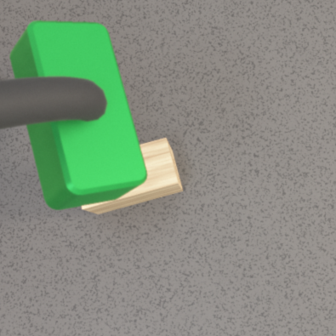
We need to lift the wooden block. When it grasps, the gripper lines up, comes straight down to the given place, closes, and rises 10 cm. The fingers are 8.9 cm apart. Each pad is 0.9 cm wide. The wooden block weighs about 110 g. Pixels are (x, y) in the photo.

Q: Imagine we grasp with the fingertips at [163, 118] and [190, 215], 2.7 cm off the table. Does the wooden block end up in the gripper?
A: Yes.
